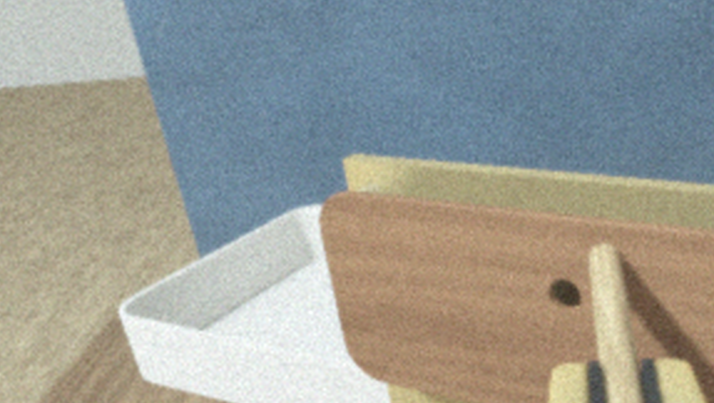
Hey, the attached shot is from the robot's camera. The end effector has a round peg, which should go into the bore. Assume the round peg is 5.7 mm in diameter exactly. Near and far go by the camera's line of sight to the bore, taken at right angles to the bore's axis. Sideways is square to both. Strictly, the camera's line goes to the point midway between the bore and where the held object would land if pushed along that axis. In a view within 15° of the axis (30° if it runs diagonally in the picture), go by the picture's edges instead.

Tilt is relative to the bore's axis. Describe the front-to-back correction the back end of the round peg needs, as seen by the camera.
Leaning away from the camera
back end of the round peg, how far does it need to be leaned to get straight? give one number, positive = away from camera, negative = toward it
+15.8°
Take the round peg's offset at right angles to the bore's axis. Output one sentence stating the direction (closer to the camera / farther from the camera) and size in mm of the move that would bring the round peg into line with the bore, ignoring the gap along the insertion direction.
Move it 13 mm farther from the camera.
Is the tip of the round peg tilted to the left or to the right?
The tip is tilted to the left.
